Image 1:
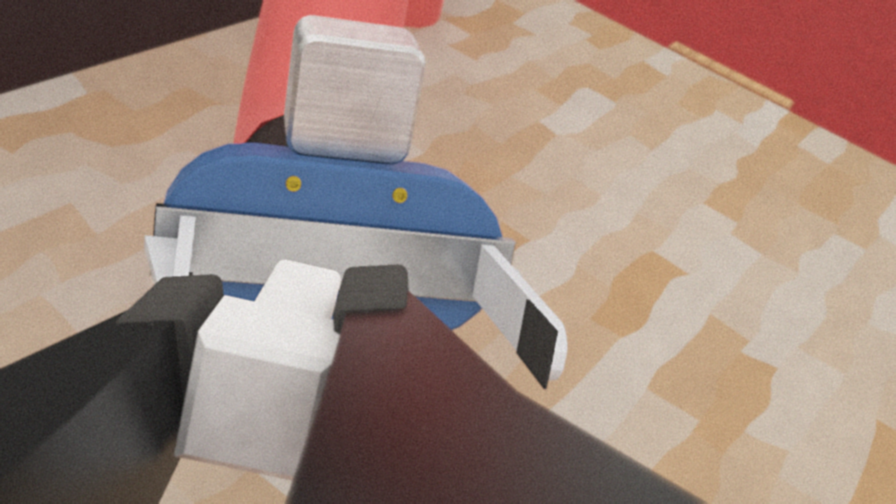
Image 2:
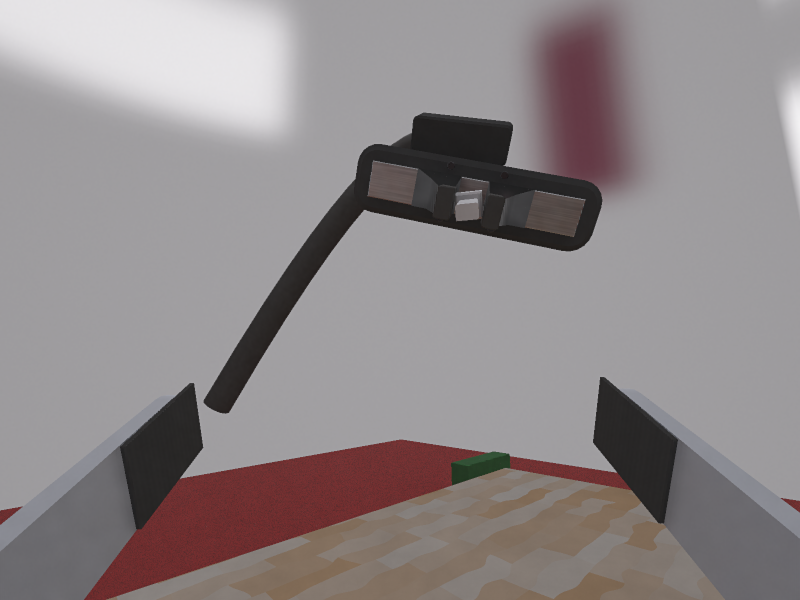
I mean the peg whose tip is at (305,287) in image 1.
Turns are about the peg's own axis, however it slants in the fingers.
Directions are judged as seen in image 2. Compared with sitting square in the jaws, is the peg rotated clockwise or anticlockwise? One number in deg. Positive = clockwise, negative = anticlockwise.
-16
